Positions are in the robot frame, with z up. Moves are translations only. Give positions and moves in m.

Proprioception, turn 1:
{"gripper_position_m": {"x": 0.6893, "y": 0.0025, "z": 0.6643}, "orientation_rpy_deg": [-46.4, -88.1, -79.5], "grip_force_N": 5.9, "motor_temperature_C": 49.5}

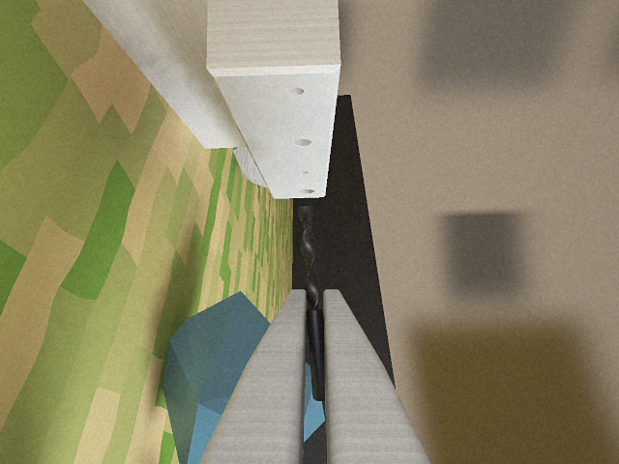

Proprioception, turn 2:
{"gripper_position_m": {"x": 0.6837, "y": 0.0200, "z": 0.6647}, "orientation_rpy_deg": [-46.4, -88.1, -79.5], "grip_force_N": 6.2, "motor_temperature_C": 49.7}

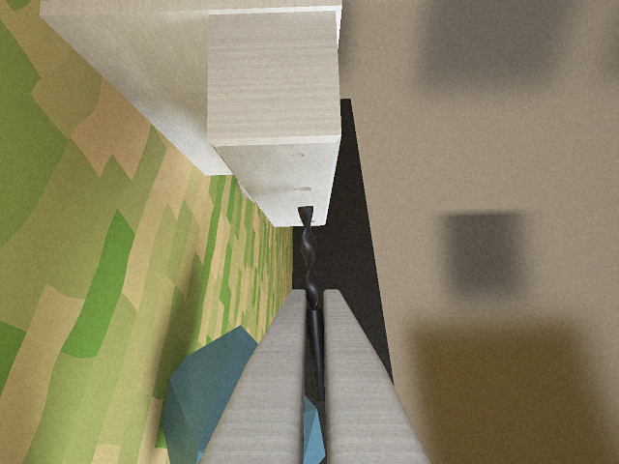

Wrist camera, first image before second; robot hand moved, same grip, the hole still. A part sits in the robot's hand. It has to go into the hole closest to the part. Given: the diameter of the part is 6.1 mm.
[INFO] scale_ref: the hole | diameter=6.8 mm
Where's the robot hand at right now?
{"x": 0.6837, "y": 0.0200, "z": 0.6647}

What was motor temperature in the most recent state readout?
49.7 C

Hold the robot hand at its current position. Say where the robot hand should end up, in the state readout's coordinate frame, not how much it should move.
{"x": 0.6837, "y": 0.0200, "z": 0.6647}

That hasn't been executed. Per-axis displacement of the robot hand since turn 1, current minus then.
{"x": -0.0056, "y": 0.0175, "z": 0.0004}
